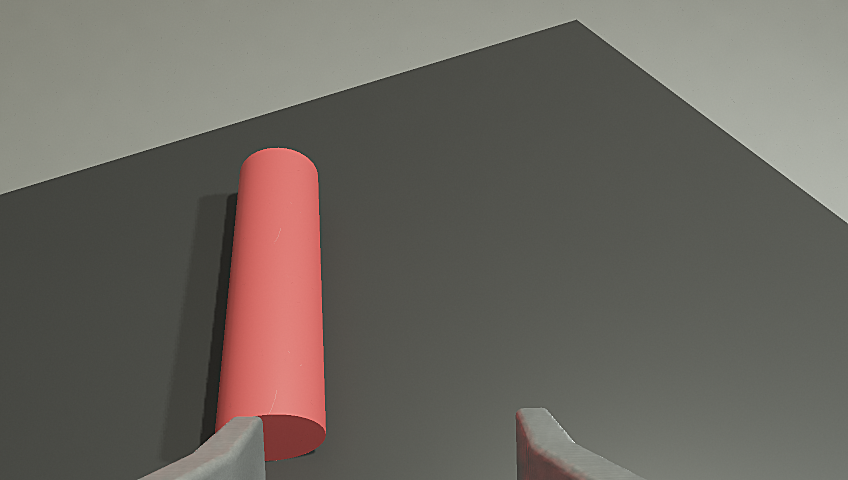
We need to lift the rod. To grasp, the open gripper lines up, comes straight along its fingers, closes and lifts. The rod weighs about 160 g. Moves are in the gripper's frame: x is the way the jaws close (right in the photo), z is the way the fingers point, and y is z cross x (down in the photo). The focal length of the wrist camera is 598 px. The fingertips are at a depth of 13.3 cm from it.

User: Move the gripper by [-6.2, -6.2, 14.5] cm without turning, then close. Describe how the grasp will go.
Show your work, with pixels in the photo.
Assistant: Open fingertips: [209, 193] and [331, 189]
Their height above the table: 4.6 cm
Way in: clear.
The fingers overlap it by 0.2 cm from their tips.
They meet a corner or a slope.
That's too steep for friction to hold.
Answer: It slips out as the fingers close.

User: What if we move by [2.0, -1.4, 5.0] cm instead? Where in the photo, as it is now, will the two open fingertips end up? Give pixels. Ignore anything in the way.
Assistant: [372, 338] and [557, 332]

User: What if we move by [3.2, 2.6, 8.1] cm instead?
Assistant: [416, 427] and [572, 422]

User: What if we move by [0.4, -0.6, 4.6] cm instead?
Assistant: [318, 369] and [506, 363]
